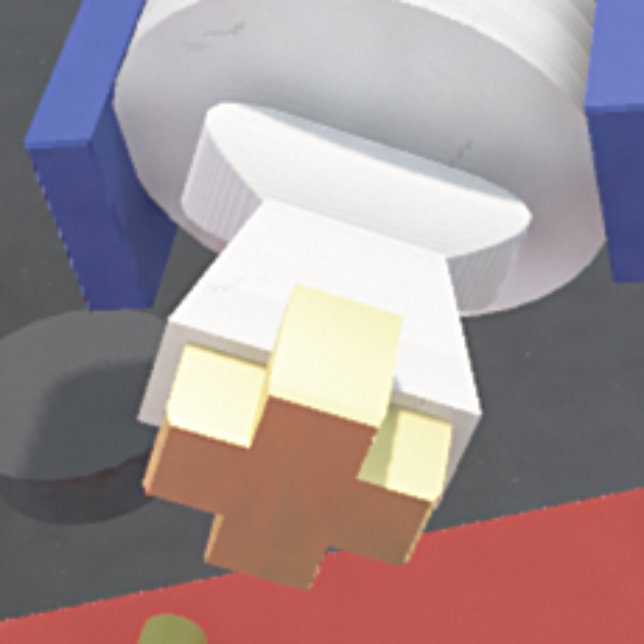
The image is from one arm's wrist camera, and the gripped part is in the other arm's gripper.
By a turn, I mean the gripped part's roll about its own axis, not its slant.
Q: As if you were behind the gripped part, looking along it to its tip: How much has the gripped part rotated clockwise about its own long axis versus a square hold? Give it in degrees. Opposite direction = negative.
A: -28
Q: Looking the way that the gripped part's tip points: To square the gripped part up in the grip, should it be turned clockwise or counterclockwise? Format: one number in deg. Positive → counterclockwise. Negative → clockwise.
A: -28
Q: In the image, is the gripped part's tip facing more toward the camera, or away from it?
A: Toward
